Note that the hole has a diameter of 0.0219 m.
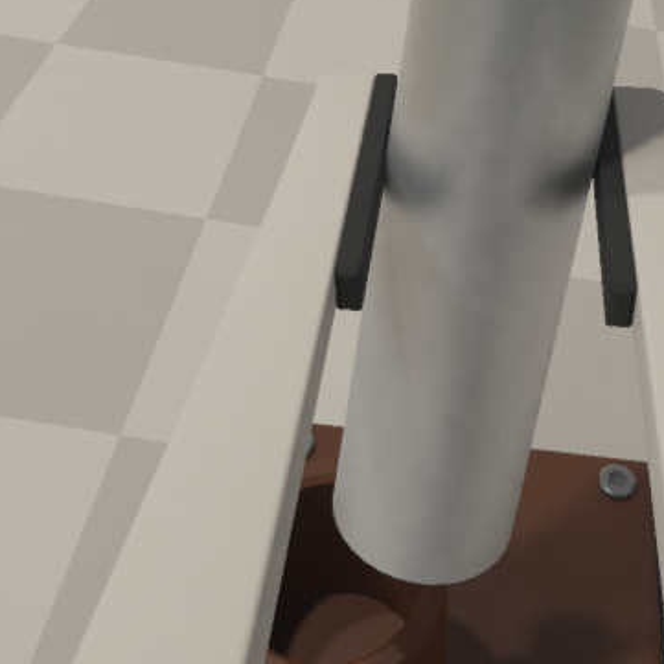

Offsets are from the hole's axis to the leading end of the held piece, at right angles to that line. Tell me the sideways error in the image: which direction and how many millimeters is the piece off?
Right, 10.6 mm
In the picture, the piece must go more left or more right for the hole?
More left
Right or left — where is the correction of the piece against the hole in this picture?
Left
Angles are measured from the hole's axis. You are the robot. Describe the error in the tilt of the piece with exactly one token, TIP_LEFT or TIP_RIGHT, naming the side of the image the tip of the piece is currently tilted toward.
TIP_LEFT
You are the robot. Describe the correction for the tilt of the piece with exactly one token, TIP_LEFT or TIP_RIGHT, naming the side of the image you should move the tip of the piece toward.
TIP_RIGHT
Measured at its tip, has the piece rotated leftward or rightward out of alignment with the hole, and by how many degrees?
Leftward, 9°
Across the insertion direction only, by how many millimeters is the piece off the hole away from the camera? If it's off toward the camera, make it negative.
-2.0 mm
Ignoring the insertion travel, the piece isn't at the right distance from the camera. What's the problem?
It's too close to the camera.
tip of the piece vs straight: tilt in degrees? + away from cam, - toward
-11°
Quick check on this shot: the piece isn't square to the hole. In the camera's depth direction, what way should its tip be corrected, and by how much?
Away from the camera, 11°
